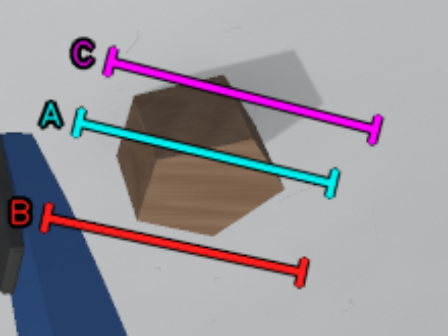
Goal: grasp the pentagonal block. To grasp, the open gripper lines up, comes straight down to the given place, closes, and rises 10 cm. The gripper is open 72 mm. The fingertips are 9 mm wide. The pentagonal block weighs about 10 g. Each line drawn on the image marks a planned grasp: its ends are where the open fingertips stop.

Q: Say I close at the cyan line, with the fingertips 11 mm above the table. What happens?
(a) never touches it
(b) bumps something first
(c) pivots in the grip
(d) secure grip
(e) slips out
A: d
